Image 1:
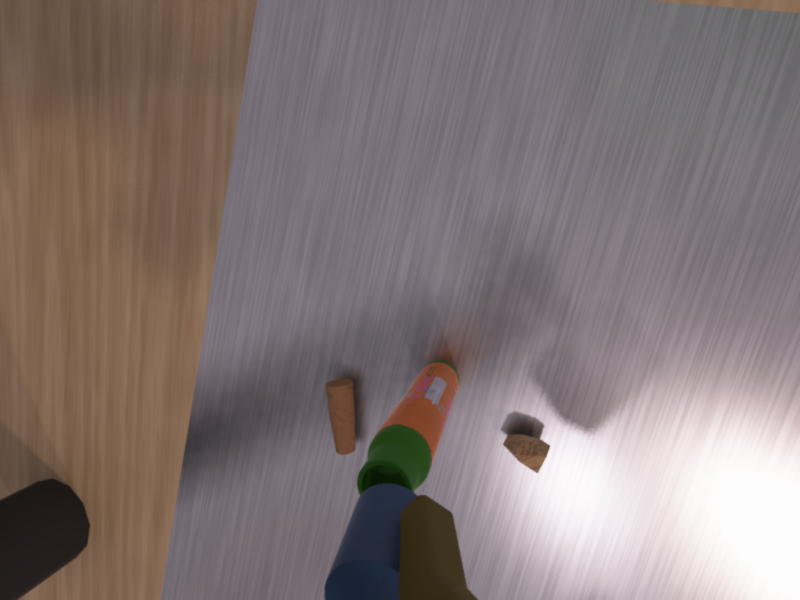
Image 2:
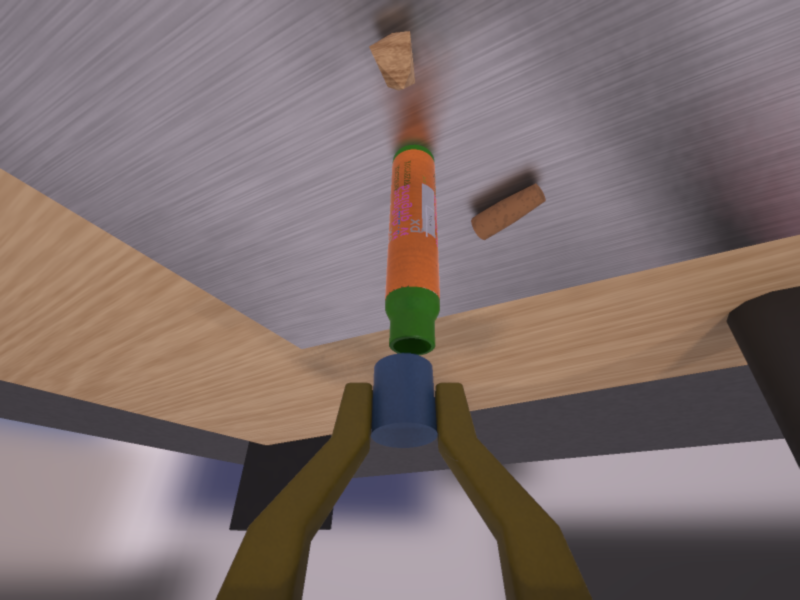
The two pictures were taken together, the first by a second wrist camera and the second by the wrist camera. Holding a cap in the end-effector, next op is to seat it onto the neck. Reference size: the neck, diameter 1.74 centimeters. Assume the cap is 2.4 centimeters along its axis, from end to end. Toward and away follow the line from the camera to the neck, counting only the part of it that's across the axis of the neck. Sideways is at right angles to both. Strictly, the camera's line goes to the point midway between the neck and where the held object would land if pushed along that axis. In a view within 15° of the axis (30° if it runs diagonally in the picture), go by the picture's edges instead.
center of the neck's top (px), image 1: (383, 488)
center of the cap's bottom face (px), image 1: (392, 516)
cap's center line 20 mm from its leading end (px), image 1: (374, 585)
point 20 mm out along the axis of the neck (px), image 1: (360, 534)
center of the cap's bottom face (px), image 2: (403, 368)
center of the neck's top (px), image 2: (412, 346)
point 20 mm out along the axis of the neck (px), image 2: (411, 399)
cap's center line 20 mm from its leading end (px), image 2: (404, 424)
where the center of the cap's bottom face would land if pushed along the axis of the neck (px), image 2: (403, 340)
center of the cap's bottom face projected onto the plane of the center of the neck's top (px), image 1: (402, 493)
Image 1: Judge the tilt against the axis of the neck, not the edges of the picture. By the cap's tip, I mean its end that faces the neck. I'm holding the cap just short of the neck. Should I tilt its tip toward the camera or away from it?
Away from the camera.
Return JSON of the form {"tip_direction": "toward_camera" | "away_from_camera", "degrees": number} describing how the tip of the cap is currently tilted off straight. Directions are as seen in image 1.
{"tip_direction": "toward_camera", "degrees": 4.2}
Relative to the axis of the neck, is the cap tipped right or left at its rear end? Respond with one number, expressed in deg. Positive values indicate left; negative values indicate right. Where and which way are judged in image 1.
-6.9
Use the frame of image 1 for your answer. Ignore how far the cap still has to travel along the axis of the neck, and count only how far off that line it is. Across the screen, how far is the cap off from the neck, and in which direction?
5 mm to the right
